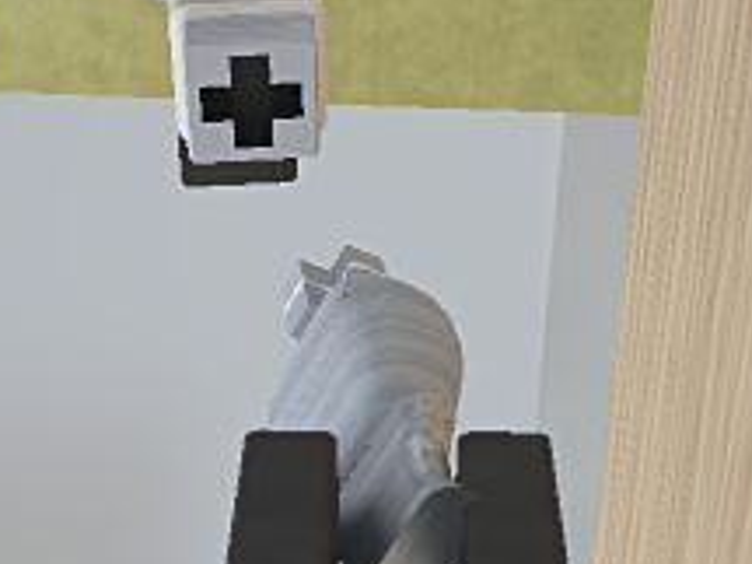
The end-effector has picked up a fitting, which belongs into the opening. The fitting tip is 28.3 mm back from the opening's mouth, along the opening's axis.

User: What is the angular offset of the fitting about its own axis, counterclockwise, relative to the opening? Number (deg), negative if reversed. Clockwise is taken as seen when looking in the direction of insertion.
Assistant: -29

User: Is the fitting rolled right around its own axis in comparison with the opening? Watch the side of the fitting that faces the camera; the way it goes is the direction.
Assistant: yes

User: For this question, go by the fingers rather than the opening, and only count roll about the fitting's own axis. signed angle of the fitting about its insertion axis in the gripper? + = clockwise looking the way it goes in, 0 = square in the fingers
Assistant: +29°

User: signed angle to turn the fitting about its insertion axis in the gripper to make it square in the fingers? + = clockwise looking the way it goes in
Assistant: -29°

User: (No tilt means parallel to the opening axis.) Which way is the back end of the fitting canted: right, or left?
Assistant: It's canted right.

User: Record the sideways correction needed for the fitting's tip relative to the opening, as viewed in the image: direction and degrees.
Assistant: Right, 3°

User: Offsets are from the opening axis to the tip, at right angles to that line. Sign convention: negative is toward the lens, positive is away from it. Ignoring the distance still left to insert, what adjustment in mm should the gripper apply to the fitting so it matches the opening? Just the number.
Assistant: -10.3

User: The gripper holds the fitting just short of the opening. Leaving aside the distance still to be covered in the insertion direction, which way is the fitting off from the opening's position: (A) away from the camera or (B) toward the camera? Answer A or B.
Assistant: A

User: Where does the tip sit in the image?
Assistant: (337, 292)

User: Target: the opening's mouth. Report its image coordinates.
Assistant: (251, 102)

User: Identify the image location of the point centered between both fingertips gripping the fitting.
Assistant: (396, 497)

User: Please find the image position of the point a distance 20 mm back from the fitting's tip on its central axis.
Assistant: (364, 397)

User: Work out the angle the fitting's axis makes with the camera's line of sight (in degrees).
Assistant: 33

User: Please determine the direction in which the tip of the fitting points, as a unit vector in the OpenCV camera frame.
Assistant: [-0.15, -0.50, 0.85]

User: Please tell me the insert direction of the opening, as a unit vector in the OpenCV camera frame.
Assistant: [-0.09, -0.53, 0.84]

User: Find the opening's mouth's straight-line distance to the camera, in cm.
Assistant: 18.5 cm

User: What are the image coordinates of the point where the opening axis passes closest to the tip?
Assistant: (259, 220)

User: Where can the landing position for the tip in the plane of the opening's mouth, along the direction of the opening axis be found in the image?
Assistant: (321, 169)
